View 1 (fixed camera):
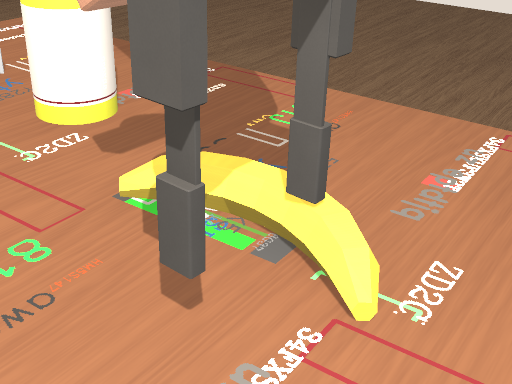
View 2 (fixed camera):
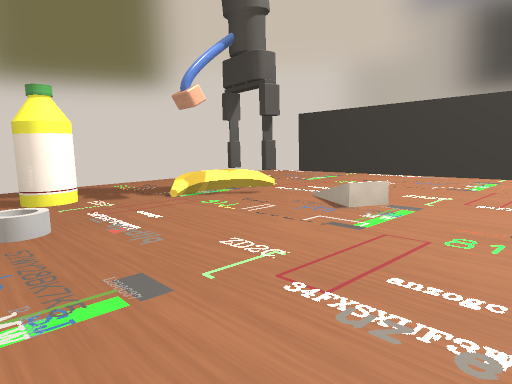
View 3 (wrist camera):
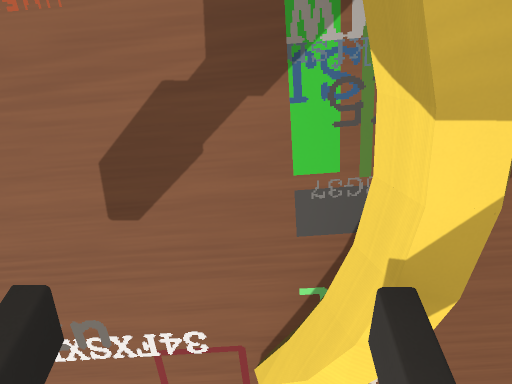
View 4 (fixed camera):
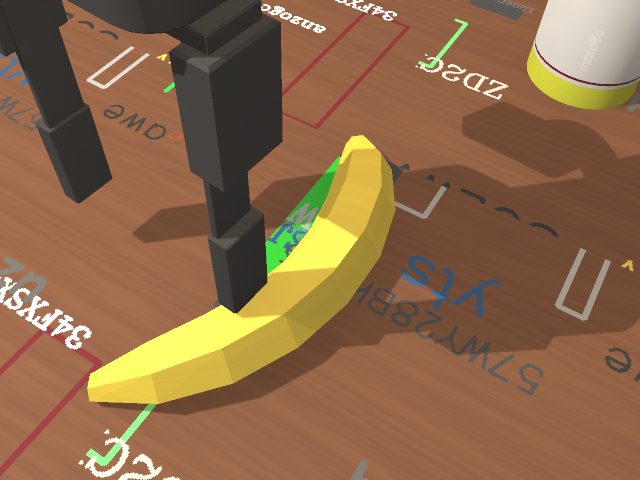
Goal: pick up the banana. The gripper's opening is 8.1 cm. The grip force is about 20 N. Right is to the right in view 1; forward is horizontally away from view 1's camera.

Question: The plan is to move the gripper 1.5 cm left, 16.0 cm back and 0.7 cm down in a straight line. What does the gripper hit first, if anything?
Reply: Nothing
